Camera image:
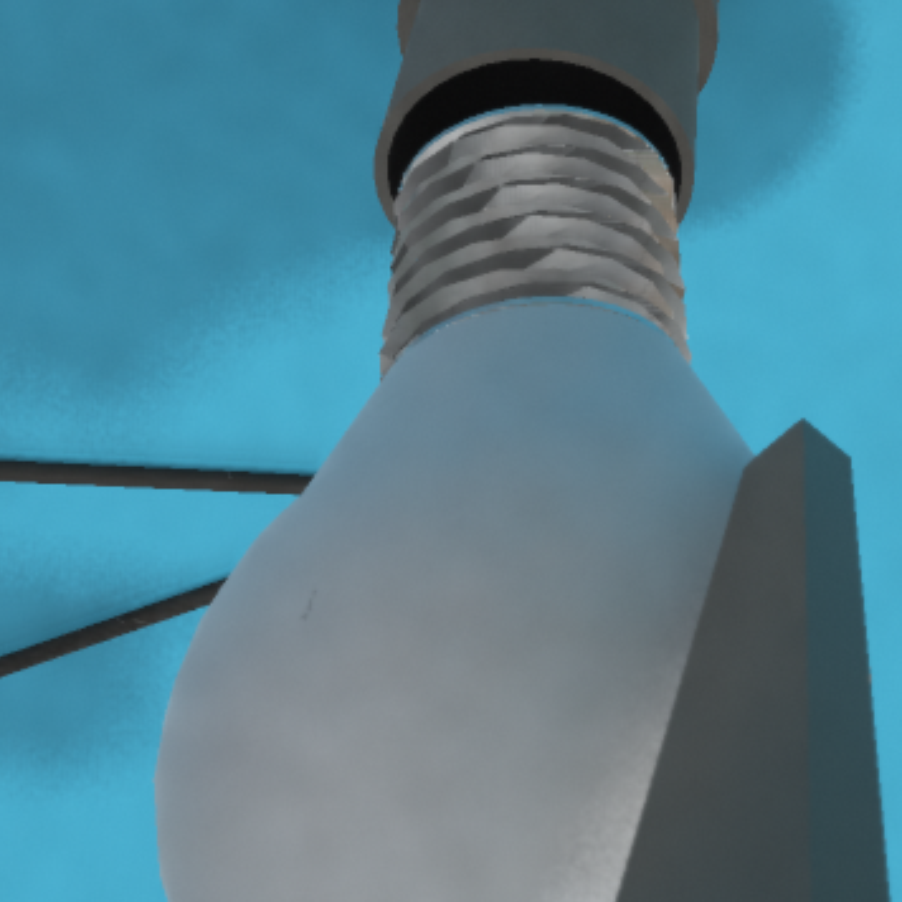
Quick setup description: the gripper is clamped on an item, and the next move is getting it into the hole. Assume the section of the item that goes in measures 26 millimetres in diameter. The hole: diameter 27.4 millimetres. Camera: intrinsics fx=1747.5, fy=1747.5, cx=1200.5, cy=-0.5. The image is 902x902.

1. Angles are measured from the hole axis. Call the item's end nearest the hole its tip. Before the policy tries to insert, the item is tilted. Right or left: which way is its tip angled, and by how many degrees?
Left, 6 degrees

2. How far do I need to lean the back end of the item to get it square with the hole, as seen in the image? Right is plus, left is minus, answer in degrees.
-6°

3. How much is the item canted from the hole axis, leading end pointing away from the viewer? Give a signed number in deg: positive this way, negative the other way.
-8
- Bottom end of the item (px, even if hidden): [539, 195]
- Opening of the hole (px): [537, 175]
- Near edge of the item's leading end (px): [555, 105]
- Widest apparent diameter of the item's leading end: 258 px
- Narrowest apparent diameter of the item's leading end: 172 px
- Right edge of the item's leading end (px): [663, 200]
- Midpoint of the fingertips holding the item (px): [550, 658]
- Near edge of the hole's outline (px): [556, 60]
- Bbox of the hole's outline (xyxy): [387, 59, 681, 283]
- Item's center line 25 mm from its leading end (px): [538, 397]
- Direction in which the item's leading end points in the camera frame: [-0.28, -0.62, 0.73]
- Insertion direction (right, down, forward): [-0.22, -0.50, 0.84]
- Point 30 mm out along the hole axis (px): [503, 383]
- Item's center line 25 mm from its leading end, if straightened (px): [510, 369]
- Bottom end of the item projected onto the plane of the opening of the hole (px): [542, 175]
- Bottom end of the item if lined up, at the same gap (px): [534, 196]
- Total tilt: 10°
